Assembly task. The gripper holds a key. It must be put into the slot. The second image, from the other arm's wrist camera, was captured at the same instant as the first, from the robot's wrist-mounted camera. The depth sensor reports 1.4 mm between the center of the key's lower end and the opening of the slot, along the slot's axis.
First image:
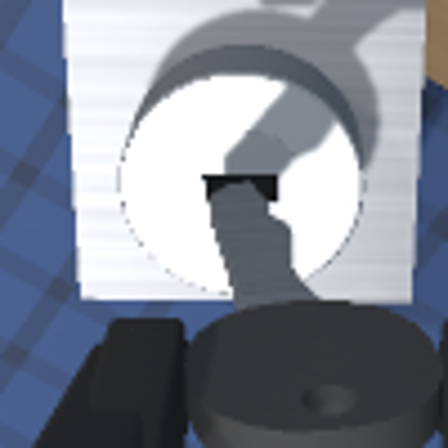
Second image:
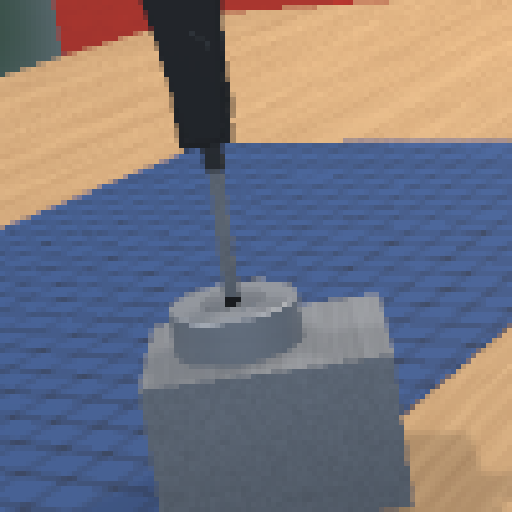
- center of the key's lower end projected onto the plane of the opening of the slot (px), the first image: [241, 189]
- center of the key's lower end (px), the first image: [241, 194]
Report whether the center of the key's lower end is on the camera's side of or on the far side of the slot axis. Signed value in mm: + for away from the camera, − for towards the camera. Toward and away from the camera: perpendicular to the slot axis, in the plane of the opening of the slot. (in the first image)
0.1
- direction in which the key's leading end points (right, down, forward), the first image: [-0.20, -0.34, 0.92]
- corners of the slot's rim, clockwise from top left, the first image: [202, 173], [280, 174], [280, 203], [203, 202]
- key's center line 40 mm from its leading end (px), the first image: [320, 398]
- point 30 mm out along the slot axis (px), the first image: [223, 339]
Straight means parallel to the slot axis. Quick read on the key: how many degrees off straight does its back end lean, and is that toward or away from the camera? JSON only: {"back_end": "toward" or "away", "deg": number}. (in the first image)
{"back_end": "toward", "deg": 4}
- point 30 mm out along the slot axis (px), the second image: [209, 152]
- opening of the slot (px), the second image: [232, 300]
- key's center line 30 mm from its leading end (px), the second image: [213, 154]
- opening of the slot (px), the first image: [241, 188]
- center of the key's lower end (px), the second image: [231, 293]
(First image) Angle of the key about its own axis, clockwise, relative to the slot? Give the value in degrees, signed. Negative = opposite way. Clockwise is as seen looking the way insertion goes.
-1
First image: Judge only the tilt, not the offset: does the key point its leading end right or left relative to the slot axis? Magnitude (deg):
left, 11°
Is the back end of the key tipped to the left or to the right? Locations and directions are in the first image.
right
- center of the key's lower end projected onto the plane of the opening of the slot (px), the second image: [232, 300]
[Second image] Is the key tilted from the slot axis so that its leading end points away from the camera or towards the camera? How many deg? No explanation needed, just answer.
away, 12°
